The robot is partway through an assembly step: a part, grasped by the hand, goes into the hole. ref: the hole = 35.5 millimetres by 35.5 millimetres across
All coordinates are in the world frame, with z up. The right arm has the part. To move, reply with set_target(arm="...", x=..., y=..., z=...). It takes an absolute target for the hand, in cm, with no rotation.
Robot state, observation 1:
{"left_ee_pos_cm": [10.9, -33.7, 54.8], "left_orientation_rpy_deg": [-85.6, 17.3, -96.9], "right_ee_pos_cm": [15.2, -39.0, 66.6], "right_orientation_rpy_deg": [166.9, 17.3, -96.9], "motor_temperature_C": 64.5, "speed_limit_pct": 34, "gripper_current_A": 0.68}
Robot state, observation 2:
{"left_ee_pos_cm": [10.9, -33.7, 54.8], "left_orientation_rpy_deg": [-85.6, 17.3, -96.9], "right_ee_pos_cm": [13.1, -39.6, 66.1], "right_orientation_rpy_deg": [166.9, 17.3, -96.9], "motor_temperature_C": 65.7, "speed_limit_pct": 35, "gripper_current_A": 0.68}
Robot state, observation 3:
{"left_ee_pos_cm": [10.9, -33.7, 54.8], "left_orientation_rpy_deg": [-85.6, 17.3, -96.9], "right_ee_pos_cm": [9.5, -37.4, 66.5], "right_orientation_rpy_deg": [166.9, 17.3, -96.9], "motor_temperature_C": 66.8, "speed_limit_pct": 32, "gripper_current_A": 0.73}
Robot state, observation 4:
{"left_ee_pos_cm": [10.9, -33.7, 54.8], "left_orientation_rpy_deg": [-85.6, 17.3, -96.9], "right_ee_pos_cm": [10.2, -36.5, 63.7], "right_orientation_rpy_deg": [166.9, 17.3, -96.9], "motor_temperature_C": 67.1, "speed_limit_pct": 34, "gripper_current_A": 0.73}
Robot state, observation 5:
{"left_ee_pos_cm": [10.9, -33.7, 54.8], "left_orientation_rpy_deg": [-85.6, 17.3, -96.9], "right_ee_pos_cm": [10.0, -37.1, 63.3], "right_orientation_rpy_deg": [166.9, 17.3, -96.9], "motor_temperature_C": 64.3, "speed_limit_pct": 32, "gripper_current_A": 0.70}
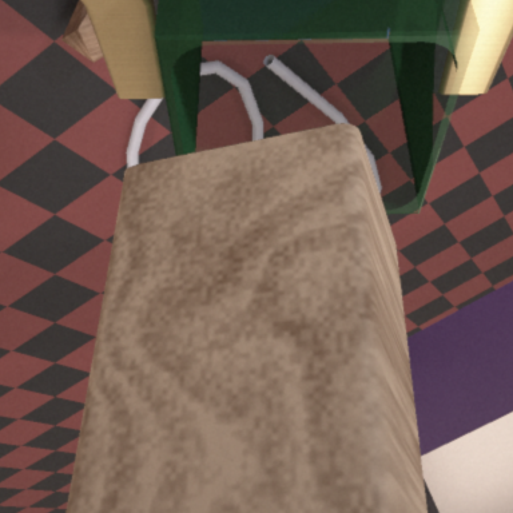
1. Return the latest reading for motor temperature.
64.3 C
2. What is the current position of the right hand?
[10.0, -37.1, 63.3]
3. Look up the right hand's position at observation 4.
[10.2, -36.5, 63.7]
